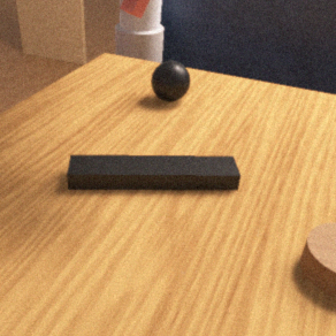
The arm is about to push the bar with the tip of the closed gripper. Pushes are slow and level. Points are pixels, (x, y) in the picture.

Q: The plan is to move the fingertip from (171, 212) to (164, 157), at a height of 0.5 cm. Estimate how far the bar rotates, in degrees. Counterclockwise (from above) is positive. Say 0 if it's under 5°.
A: 44
